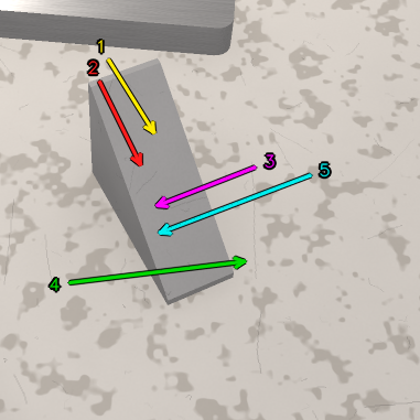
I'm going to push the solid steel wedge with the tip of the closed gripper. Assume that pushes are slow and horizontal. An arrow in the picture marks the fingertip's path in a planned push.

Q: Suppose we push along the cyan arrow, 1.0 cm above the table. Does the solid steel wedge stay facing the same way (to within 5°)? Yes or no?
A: No
